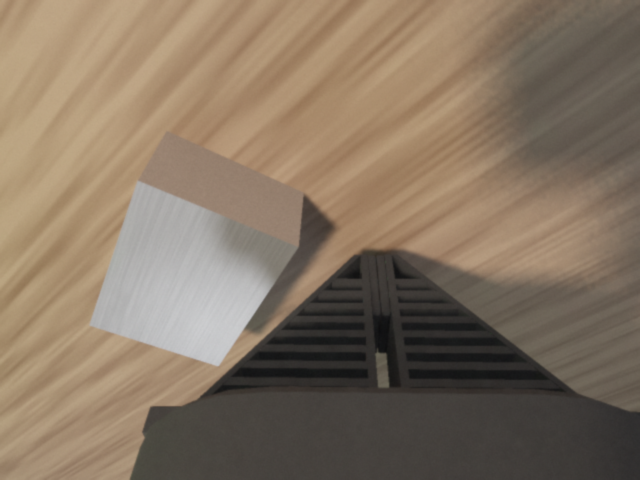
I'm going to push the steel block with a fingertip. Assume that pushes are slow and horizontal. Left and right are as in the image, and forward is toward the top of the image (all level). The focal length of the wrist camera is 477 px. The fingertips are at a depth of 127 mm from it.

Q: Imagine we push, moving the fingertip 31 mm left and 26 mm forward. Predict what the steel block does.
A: It slides, and turns counterclockwise by about 50° (seen from above).
